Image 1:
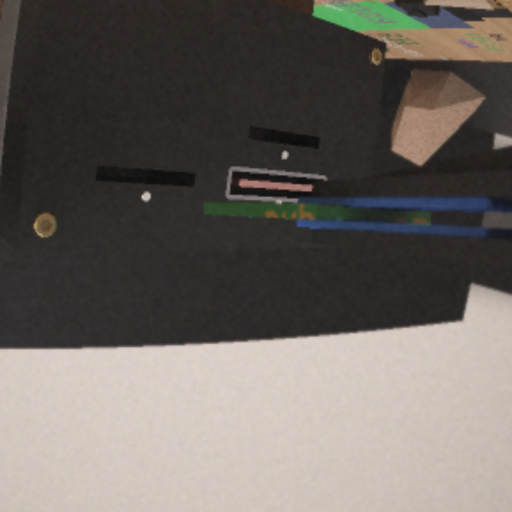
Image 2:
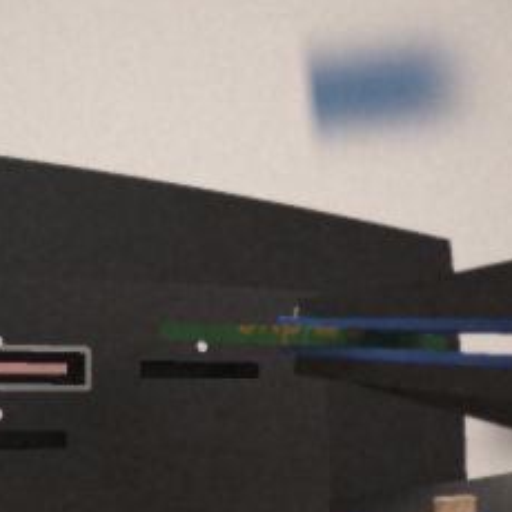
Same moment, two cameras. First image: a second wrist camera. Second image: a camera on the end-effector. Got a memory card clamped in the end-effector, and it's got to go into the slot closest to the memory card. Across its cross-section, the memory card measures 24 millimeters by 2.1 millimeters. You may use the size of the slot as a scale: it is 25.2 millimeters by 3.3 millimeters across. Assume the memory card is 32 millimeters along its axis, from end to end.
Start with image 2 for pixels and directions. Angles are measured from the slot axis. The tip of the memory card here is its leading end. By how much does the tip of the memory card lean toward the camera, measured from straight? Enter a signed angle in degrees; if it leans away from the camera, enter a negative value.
4°

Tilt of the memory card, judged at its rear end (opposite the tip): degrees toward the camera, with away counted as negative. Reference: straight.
-4°

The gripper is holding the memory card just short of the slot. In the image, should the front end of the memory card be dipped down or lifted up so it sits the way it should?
down

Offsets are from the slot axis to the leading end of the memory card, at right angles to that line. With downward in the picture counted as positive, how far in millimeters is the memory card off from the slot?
-4.5 mm

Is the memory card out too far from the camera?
No

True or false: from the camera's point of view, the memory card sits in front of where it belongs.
True
